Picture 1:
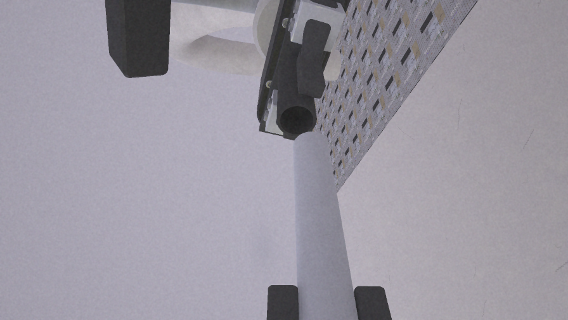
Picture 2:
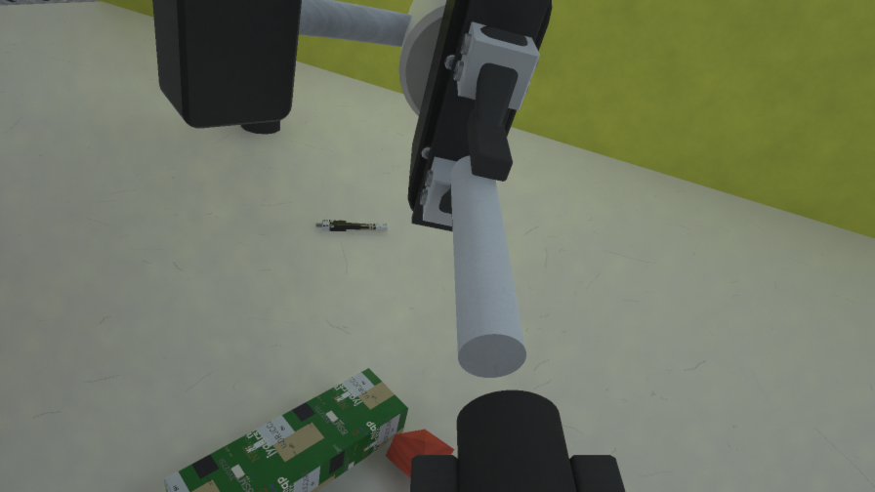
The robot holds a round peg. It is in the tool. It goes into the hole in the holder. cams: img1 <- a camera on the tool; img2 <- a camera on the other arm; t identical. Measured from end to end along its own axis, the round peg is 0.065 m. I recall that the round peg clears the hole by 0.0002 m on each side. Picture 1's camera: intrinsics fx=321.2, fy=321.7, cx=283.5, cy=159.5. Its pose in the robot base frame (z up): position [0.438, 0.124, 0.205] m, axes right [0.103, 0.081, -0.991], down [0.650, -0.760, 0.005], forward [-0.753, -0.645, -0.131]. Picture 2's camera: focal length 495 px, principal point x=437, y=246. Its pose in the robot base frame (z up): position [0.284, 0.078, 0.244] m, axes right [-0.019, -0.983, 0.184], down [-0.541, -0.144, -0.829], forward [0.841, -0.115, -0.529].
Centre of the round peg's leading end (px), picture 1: x=310, y=146
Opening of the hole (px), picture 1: x=296, y=120
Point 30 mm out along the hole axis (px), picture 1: x=299, y=172
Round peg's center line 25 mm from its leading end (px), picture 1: x=315, y=198
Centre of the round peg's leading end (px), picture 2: x=492, y=356
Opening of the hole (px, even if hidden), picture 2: x=507, y=419
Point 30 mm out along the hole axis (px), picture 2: x=491, y=285
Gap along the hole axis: 15.6 mm
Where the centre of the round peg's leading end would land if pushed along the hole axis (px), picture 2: x=500, y=434
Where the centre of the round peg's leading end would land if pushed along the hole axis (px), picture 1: x=308, y=121
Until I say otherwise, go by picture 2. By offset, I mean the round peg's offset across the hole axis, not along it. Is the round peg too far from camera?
Yes
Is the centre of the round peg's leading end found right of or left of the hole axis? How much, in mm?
1.4 mm left
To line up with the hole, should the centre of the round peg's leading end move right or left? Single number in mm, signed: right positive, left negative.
1.4
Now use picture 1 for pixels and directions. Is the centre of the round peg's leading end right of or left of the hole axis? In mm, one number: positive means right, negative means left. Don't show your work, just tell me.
4.4
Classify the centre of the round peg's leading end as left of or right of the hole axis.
Right
